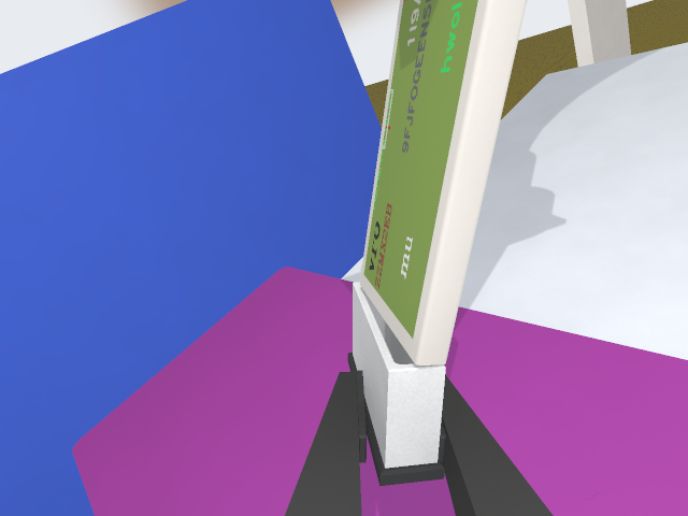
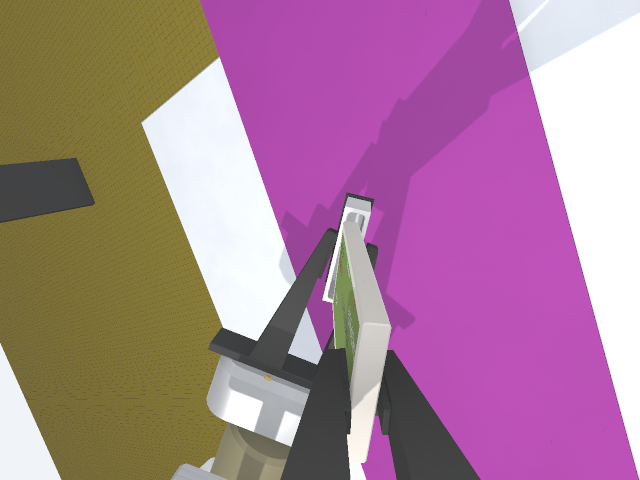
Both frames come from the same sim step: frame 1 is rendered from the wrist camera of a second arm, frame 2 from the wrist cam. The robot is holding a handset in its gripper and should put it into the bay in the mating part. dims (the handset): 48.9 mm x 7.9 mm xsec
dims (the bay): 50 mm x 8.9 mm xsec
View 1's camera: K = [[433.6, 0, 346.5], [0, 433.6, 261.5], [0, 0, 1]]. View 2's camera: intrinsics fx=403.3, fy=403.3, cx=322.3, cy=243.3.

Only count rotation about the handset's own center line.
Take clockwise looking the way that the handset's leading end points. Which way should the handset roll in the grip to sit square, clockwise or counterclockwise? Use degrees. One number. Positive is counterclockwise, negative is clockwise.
5
